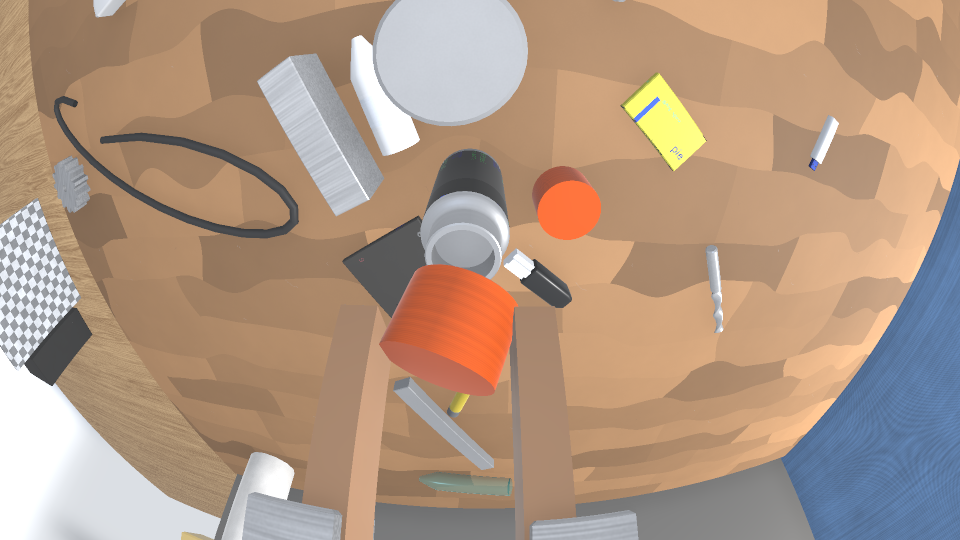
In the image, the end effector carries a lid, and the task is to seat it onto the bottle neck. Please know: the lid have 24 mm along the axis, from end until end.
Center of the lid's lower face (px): [465, 298]
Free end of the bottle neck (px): [463, 258]
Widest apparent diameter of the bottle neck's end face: 74 px
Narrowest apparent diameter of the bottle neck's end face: 63 px
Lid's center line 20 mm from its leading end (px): [440, 358]
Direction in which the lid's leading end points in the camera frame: [0.32, -0.79, 0.53]
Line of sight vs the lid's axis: 64 deg
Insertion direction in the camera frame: [0.00, -0.54, 0.84]
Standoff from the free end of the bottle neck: 26 mm
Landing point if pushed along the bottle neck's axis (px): [468, 253]
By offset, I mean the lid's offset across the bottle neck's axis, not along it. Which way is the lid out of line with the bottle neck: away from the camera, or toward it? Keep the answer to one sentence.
It is out of line toward the camera.
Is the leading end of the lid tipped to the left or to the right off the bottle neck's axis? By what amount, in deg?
Right, 17 deg
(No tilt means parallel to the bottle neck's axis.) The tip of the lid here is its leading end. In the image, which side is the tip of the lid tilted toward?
Right
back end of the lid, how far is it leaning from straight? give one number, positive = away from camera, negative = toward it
+25°
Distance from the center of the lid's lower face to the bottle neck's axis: 3 mm
